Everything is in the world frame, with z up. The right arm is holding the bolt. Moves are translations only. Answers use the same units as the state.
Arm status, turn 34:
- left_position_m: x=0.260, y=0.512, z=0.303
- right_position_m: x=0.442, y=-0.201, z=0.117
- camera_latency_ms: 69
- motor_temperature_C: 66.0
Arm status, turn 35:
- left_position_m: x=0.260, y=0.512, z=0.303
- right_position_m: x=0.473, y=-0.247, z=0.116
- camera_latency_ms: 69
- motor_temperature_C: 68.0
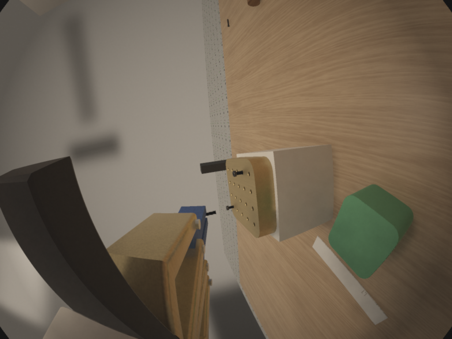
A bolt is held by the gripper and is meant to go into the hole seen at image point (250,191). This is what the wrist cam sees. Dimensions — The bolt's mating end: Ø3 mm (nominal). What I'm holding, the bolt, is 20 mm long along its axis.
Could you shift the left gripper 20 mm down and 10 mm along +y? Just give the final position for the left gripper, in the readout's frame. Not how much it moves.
x=0.260, y=0.522, z=0.283

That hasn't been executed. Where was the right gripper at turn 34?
x=0.442, y=-0.201, z=0.117
